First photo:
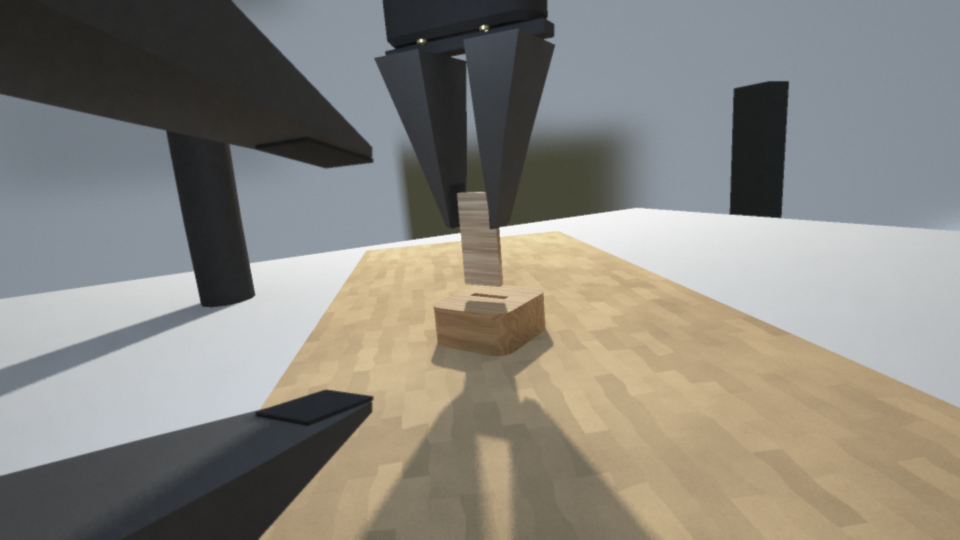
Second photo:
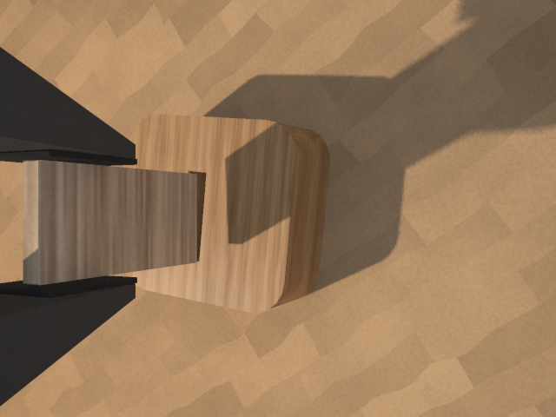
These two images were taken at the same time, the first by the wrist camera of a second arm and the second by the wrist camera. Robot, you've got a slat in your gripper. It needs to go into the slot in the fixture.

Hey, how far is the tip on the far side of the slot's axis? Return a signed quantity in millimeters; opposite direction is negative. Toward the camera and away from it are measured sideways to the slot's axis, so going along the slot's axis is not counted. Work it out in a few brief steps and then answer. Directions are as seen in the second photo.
The second photo: tip at (190, 218), slot at (193, 215)
The first photo: tip at (483, 284), slot at (489, 296)
Let g be the gap along the axis, d the offset away from the second photo's camera, and s the offset downward in the second photo
s ≈ 0.6 mm
In the second photo it looks 0.8 mm out along the axis: 0.57 g + 0.82 d = 0.8
In the first photo it looks 6.4 mm out along the axis: 0.96 g + 0.25 d + 0.12 s = 6.4
Solving: g = 7.7 mm, d = -4.4 mm
Final answer: -4.4

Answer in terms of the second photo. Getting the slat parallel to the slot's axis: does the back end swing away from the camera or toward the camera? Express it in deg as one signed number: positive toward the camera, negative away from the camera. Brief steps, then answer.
If it were straight, the slat would be seen about 35° from end-on
It's seen about 33° from end-on
Its back end leans 35 - 33 = 2° toward the camera, so its tip points away from the camera
Final answer: -2

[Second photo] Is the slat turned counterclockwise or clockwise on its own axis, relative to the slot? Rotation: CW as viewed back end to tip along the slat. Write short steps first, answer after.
Across its tip, its midline runs from (190, 174) to (190, 262)
Matched to the slot, that would run from (194, 174) to (186, 261)
So it's rolled about 6° counterclockwise
Final answer: Counterclockwise

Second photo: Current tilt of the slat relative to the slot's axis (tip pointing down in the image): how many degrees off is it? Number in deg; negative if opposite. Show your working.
Tip at (190, 218)
50 mm back along its center line: (31, 222)
If it were straight, that would be at (26, 229)
The difference has a component of 6.4 px up in the image
At about 5.72 px/mm, that's 6.4 / 5.72 = 1.1 mm
Its back end leans asin(1.1 / 50) = 1° that way, so its tip points down in the image
Final answer: 1
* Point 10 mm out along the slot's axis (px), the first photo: (487, 278)
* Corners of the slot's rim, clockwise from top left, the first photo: (469, 295), (475, 293), (509, 296), (504, 299)
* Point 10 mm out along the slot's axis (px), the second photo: (170, 217)
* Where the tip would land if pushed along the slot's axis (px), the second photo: (207, 217)
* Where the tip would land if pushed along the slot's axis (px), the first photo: (485, 298)

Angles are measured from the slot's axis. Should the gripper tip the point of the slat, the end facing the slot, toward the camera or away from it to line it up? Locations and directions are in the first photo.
Toward the camera

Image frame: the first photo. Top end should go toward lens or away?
away
